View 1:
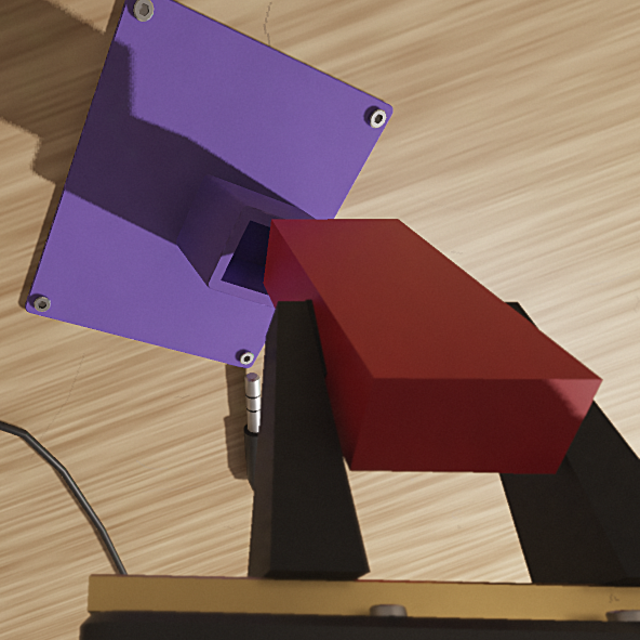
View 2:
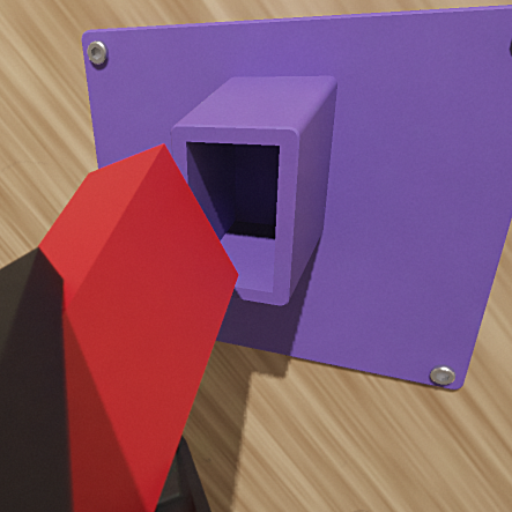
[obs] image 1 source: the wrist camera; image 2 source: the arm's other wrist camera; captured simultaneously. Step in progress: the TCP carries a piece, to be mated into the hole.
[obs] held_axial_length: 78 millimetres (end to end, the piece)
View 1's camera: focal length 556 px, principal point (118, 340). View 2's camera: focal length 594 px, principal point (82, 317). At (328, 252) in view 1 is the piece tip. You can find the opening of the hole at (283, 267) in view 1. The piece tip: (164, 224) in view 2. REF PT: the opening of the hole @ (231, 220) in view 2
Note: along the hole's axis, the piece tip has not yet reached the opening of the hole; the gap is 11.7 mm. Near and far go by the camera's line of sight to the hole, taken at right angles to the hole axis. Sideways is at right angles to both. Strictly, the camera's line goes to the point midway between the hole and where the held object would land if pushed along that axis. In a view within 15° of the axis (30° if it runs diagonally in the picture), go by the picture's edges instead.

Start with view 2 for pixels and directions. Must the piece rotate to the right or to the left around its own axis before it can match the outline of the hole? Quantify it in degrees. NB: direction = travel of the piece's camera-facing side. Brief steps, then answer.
Across its tip, its midline runs from (124, 158) to (200, 282)
Matched to the hole, that would run from (153, 153) to (174, 283)
So it's rolled about 22° to the left
Answer: Right, 22 degrees
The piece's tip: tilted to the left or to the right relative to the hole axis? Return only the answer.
Left
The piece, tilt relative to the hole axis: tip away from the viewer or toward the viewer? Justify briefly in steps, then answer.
Tip at (164, 224)
30 mm back along its center line: (114, 322)
If it were straight, that would be at (99, 296)
The difference has a component of 12.3 px away from the viewer
At about 3.84 px/mm, that's 12.3 / 3.84 = 3.2 mm
Its tail end leans asin(3.2 / 30) = 6° that way, so its tip points toward the viewer
Answer: Toward
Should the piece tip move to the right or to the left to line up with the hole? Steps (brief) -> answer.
Tip at (164, 224), hole at (231, 220)
Gap along the axis ≈ 11.7 mm
Pushed straight in, it lands at (185, 202)
Its miss has a component of 46.8 px to the left
Scale that way ≈ 4.41 px/mm
Offset = 46.8 / 4.41 = 10.6 mm
Answer: Right
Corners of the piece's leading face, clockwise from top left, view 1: (271, 219), (398, 218), (382, 283), (263, 283)
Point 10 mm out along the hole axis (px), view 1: (297, 280)
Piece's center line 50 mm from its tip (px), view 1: (399, 341)
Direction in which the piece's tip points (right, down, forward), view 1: [0.03, -0.50, 0.86]
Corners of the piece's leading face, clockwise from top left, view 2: (88, 172), (164, 143), (238, 274), (165, 289)
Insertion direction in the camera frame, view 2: [0.49, -0.54, 0.68]
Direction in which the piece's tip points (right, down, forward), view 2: [0.39, -0.70, 0.60]
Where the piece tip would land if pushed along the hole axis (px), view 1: (309, 238)
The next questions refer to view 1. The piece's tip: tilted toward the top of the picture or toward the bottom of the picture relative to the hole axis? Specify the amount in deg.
Up, 7 degrees
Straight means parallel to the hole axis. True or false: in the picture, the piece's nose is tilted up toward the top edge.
True
